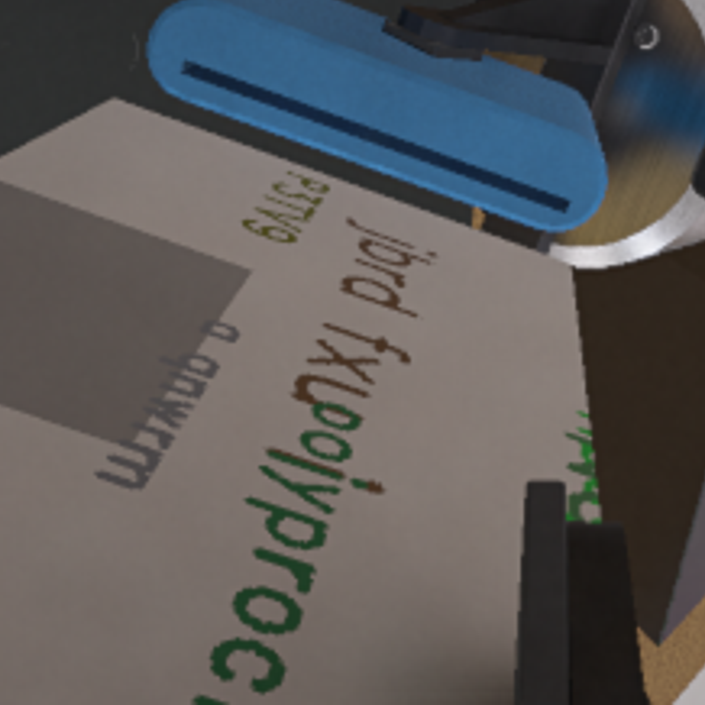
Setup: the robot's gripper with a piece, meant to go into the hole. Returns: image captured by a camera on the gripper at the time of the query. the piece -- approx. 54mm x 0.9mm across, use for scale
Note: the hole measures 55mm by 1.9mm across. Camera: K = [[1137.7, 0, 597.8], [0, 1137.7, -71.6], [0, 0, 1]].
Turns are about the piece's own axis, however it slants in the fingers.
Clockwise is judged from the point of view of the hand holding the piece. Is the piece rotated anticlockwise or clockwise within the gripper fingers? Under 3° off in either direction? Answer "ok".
Clockwise
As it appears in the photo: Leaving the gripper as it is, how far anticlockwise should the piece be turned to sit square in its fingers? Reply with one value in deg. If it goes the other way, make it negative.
18
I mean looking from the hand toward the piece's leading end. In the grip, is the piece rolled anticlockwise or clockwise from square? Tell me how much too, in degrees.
Clockwise, 18°
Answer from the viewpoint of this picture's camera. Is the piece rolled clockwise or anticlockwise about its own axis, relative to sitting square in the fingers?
Clockwise
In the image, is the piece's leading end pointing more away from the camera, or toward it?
Away
